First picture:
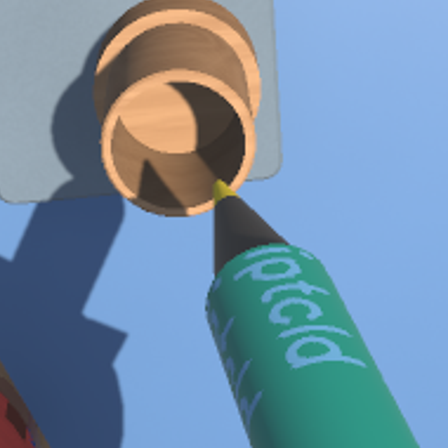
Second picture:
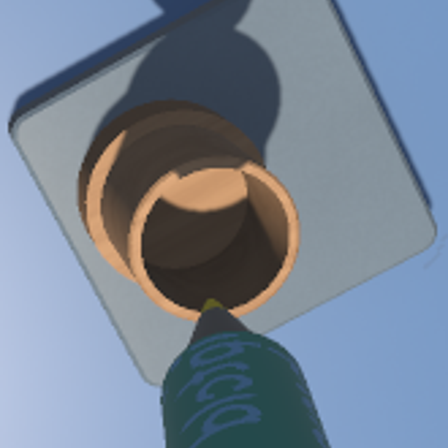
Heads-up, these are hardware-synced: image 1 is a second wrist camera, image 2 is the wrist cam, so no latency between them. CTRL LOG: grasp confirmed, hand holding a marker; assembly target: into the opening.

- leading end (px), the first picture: (219, 185)
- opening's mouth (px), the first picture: (178, 146)
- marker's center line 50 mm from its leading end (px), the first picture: (309, 394)
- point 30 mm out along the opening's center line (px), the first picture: (180, 235)
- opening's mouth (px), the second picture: (215, 241)
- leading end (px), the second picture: (211, 304)
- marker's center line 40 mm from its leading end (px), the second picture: (241, 432)
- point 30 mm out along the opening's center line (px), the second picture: (276, 307)
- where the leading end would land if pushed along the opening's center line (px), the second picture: (180, 266)
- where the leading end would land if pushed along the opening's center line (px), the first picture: (214, 137)
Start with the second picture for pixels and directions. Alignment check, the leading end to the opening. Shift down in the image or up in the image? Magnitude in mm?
up, 3 mm
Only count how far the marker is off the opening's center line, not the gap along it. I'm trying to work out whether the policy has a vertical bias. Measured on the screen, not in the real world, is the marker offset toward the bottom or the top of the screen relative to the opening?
Bottom
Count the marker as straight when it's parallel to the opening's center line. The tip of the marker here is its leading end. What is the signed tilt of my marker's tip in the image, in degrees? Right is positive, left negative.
8°
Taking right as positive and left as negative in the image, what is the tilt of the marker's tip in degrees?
8°
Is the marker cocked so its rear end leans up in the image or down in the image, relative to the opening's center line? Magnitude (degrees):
down, 1°
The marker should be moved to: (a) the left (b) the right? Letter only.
b
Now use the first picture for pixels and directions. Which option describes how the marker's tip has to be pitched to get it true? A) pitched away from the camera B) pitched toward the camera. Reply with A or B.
A
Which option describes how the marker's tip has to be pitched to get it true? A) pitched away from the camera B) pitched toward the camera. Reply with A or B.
A
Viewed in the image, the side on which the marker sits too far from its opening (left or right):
Right
